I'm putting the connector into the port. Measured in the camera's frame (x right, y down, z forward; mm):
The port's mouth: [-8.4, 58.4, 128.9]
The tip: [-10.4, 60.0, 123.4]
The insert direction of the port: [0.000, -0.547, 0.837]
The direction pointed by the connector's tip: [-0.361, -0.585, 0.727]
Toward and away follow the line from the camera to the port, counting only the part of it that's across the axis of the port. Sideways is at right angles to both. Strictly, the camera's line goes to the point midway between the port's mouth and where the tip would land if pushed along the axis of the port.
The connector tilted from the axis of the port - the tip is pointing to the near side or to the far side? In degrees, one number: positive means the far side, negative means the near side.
-4

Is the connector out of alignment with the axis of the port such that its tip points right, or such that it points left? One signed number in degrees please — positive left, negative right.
22

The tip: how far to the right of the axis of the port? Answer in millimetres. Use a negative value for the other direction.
-2.1

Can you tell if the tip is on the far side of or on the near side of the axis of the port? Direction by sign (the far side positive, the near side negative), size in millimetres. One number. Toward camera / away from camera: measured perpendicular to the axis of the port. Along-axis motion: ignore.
-1.5
